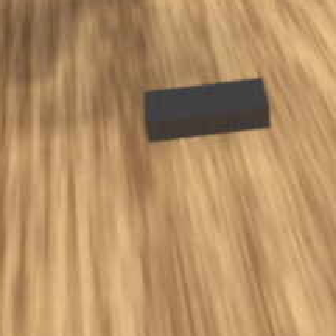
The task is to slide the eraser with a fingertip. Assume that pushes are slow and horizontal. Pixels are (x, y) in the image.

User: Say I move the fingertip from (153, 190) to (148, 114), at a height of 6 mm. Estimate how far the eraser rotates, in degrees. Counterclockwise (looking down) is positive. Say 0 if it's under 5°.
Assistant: -39
